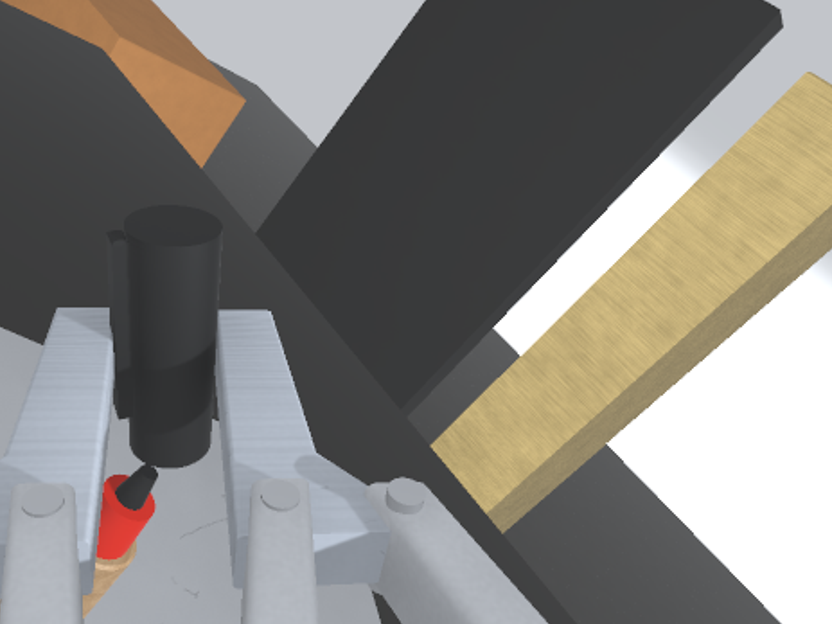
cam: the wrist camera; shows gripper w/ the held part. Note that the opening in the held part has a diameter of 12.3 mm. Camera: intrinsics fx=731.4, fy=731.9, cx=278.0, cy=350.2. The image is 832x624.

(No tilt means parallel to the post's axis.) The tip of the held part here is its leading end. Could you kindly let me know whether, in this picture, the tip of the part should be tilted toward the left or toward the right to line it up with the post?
The tip should be tilted toward the left.
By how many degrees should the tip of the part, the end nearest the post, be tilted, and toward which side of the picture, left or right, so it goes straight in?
27° to the left
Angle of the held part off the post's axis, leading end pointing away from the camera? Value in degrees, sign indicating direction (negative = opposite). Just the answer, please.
14
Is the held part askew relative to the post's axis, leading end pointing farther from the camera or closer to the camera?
Farther
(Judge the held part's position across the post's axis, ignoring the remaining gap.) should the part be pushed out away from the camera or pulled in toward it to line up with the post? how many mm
pulled in toward the camera, 2.2 mm
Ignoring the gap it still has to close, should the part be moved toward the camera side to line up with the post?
Yes
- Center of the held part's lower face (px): x=170, y=441
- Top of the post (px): x=149, y=472
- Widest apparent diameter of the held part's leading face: 81 px
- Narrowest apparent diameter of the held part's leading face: 53 px
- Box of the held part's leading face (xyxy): [129, 416, 210, 469]
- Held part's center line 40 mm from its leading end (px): x=173, y=237
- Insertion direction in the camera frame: [-0.58, 0.71, 0.40]
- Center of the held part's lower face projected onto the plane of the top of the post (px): x=152, y=464
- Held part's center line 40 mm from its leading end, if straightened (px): x=302, y=273
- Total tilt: 30°
